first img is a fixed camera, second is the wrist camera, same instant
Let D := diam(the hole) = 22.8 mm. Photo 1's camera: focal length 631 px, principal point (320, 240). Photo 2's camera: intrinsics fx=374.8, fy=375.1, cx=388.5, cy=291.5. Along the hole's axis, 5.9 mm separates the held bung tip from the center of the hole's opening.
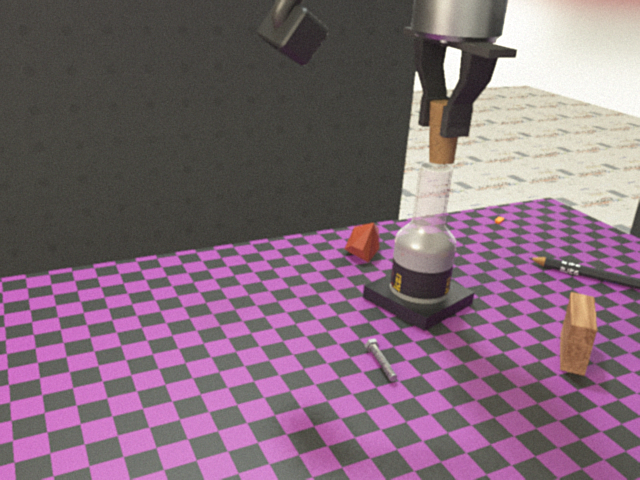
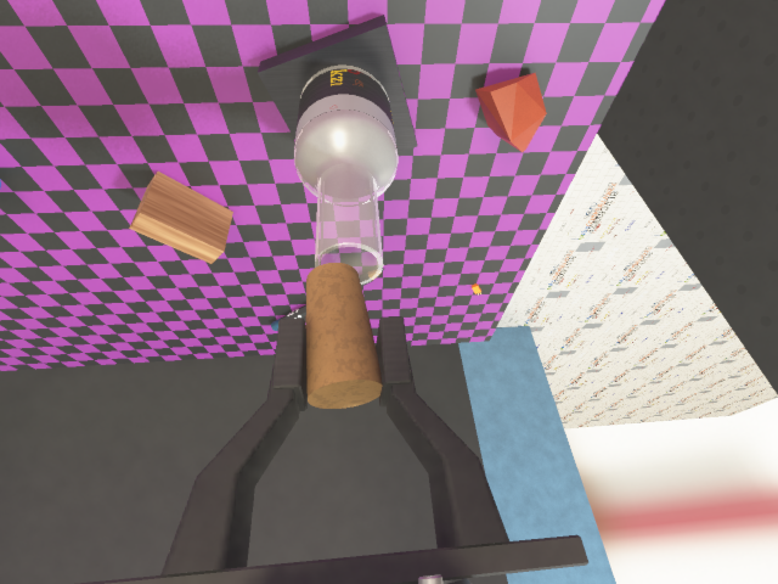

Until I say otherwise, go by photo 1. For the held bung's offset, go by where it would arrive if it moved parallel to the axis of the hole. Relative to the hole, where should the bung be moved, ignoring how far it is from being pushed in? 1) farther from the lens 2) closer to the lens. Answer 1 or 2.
1

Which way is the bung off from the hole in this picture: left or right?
right

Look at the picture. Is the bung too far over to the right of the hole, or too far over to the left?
right

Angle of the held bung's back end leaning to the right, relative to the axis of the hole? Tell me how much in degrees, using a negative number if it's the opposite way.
-3

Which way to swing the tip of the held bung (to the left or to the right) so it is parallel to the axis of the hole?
left

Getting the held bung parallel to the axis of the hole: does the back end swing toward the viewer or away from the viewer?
toward

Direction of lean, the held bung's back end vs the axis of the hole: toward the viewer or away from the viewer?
away

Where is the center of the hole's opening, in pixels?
(436, 166)

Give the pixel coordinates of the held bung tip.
(441, 161)

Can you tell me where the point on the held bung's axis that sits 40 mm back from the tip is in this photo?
(446, 109)

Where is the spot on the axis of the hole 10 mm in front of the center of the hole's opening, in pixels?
(437, 154)

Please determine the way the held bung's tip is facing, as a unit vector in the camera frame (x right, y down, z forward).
[-0.02, 0.94, 0.33]

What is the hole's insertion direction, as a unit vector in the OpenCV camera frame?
[-0.05, 0.91, 0.42]

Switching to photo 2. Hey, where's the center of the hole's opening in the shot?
(349, 266)

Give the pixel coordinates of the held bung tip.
(332, 279)

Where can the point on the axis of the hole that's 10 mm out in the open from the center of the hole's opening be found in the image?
(349, 287)

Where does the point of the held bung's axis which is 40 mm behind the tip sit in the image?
(344, 377)

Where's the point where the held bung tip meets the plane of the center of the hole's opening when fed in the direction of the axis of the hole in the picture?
(333, 267)

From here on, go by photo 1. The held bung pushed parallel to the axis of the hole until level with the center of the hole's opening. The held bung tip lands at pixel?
(440, 169)
